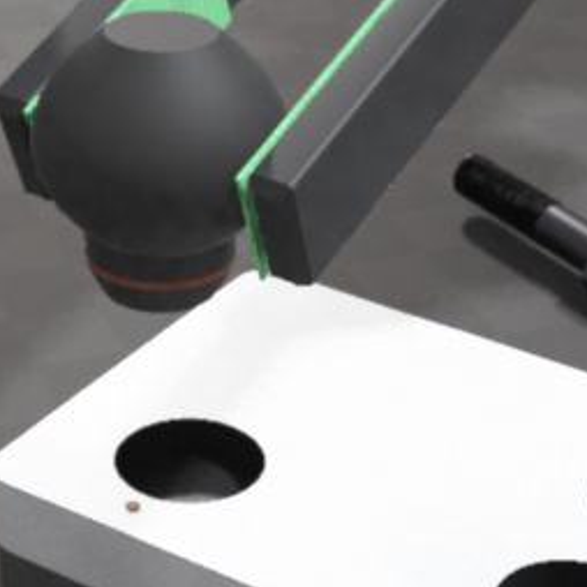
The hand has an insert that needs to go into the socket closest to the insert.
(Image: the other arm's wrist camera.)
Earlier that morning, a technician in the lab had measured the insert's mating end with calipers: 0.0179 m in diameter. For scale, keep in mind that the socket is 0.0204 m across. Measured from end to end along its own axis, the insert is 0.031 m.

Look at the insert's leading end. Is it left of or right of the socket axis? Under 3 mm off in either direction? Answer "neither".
Left
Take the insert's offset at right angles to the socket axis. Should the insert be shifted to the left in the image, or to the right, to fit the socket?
It should be shifted to the right.
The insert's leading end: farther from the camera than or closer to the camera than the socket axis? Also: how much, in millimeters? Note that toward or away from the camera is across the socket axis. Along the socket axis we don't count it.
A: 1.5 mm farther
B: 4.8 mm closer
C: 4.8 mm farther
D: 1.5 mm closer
B
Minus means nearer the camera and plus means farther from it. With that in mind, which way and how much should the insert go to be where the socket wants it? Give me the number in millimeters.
+4.8 mm
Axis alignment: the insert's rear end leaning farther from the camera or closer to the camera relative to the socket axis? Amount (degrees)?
1.2° farther
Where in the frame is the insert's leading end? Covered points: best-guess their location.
(160, 285)
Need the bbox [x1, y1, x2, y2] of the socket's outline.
[112, 417, 266, 504]
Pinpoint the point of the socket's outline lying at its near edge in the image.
(190, 504)
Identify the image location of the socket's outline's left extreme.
(112, 459)
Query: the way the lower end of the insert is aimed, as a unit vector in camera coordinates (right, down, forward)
[-0.03, 0.80, 0.60]
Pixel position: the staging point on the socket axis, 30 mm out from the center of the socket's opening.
(191, 256)
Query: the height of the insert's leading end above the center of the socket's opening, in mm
28.7
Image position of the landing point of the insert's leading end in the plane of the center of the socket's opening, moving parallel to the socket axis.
(160, 480)
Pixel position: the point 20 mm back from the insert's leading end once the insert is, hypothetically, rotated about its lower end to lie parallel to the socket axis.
(160, 129)
